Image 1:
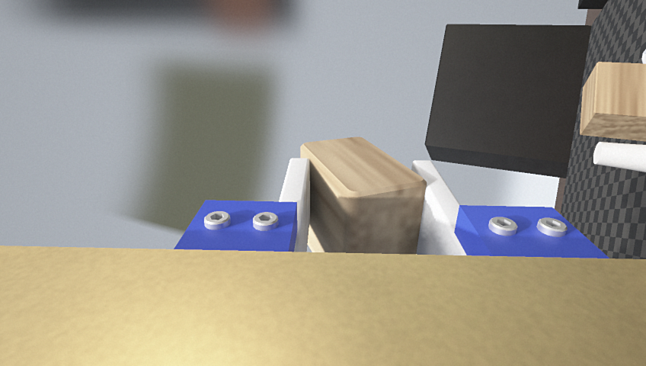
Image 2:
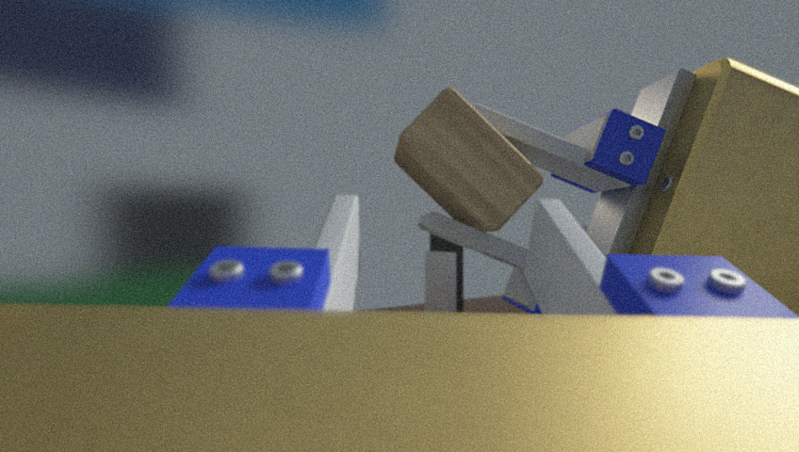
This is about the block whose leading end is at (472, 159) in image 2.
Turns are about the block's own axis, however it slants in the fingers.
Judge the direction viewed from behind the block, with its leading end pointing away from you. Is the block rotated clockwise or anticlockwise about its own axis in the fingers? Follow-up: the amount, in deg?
22° anticlockwise
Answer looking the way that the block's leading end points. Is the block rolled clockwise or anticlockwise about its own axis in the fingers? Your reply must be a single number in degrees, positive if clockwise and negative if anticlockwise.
-22
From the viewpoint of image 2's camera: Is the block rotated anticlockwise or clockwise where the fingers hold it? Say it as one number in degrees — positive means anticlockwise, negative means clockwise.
-22
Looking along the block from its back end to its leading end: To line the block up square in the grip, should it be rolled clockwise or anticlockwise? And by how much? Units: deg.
22° clockwise
